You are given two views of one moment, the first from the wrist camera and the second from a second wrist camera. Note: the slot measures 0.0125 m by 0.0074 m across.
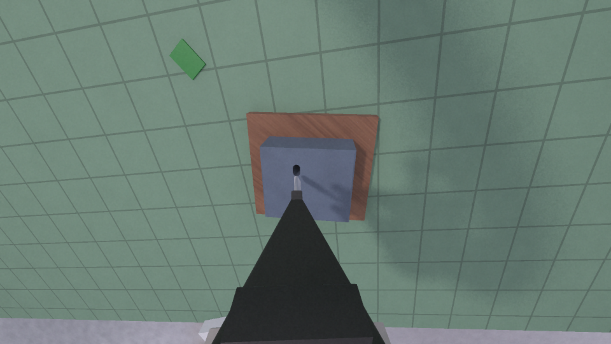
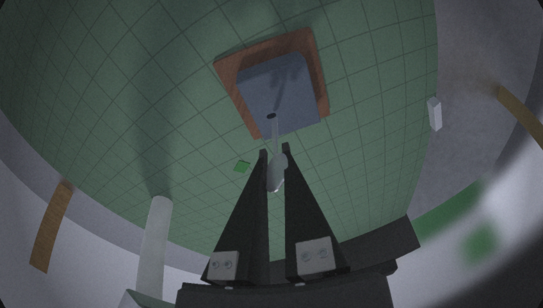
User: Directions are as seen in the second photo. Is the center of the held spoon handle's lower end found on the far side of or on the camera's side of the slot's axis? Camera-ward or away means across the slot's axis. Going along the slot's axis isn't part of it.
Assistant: Camera's side

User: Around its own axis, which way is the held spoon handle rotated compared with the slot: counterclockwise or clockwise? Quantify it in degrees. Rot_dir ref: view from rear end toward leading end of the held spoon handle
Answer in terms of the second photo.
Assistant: Can't tell exactly from this view: somewhere between 14° counterclockwise and 44° counterclockwise. I'd look again from closer, or from another side.

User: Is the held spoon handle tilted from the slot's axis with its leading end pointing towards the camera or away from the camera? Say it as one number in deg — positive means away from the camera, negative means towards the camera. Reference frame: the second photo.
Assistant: +7

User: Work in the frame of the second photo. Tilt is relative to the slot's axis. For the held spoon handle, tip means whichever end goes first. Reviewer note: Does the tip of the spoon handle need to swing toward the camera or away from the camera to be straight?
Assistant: The tip needs to swing 7° toward the camera.

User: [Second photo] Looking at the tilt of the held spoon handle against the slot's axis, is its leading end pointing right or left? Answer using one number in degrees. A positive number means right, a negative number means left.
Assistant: +5

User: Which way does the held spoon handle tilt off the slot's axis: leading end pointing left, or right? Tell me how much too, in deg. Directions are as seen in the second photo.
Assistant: Right, 5°

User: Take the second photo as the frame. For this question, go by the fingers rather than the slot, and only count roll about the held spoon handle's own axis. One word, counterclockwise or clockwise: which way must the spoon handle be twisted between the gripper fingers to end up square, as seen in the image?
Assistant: clockwise

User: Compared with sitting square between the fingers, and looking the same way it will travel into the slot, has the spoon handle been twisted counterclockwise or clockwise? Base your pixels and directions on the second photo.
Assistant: counterclockwise

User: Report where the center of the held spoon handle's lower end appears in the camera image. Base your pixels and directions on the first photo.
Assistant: [297, 178]

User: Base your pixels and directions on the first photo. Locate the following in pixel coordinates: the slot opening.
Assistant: [296, 170]

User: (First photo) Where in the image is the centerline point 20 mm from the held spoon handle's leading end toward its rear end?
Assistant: [297, 186]

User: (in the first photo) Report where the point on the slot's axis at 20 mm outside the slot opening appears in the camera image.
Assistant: [293, 179]

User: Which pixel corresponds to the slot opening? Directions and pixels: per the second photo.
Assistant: [271, 115]

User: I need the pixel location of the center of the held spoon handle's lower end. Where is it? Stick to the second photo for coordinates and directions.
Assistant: [274, 118]

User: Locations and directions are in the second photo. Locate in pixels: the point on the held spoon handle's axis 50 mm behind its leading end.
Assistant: [275, 142]

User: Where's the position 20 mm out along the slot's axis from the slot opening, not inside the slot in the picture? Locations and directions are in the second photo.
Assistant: [273, 125]

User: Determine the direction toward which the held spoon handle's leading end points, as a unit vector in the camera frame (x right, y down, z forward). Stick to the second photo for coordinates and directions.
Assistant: [0.00, -0.62, 0.78]

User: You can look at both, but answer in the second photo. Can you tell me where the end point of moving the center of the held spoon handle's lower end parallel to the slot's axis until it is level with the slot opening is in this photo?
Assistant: [273, 113]

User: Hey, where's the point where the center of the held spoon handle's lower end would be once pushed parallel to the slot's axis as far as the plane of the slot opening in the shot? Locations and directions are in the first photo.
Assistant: [298, 173]

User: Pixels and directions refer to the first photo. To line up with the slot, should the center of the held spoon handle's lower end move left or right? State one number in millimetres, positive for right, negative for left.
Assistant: -3.2
